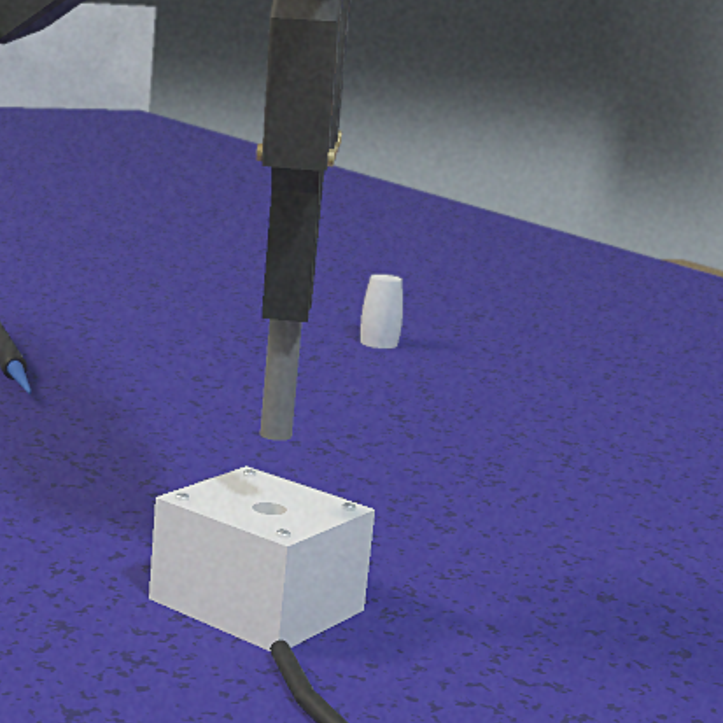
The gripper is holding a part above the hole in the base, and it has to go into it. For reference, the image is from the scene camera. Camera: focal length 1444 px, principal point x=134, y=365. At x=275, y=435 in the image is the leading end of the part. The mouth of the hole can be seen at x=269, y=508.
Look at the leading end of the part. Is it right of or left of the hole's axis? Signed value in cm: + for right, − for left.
-0.01
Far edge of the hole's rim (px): x=270, y=502
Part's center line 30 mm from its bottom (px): x=284, y=333
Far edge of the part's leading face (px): x=276, y=430
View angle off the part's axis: 72.3°
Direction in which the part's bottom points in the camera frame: [-0.06, 0.96, 0.27]
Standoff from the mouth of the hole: 2.23 cm
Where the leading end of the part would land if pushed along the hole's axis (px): x=269, y=508
